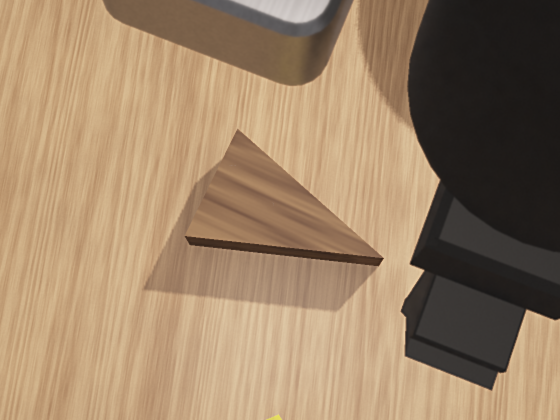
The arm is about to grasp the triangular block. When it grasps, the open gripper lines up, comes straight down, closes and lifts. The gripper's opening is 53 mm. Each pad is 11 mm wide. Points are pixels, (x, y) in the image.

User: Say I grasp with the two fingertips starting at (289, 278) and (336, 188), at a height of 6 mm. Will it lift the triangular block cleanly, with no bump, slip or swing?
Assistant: Yes
